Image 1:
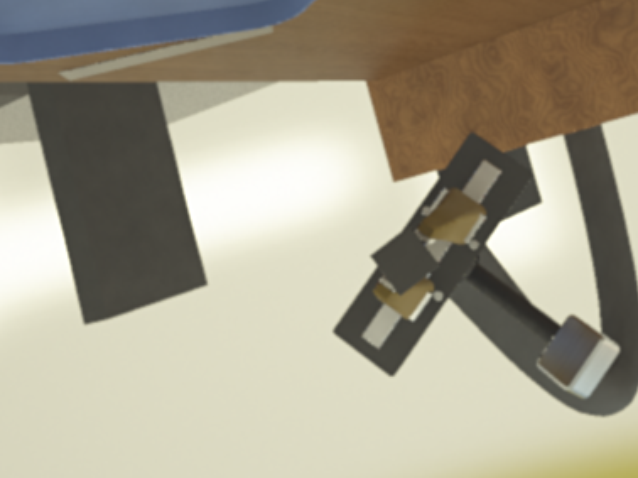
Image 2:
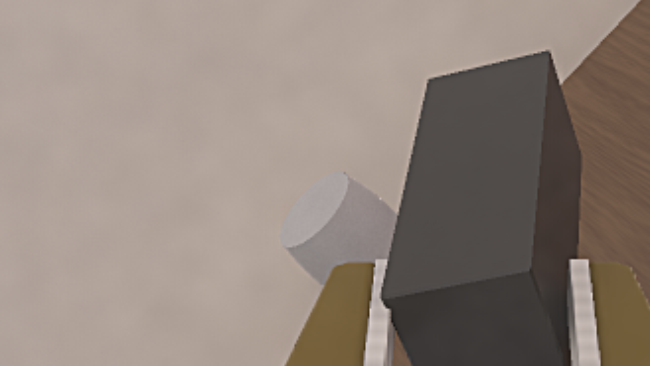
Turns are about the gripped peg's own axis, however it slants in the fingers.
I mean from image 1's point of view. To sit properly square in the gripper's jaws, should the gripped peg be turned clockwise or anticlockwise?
Anticlockwise

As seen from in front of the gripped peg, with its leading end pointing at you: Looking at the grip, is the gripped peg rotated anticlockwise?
No

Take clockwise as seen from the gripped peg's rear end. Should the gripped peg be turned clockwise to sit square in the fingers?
Yes

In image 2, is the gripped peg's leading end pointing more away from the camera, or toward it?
Away
